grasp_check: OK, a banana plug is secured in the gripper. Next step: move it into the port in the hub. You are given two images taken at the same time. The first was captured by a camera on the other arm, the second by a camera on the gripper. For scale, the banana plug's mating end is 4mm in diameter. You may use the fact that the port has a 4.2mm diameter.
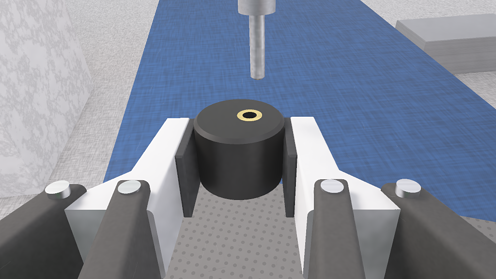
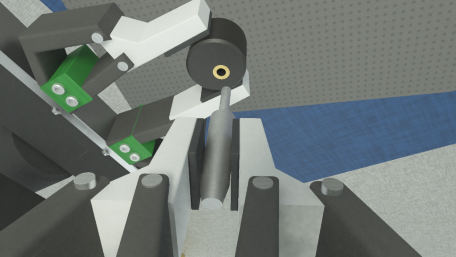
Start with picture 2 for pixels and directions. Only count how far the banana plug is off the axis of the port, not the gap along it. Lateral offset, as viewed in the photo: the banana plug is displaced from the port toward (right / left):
Right

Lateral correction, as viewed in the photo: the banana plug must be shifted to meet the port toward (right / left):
Left

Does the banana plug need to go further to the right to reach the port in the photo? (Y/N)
N

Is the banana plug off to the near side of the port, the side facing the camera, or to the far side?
far

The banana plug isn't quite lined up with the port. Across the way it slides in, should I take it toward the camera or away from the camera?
toward

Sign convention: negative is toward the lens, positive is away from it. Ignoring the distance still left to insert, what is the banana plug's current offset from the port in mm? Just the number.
0.9
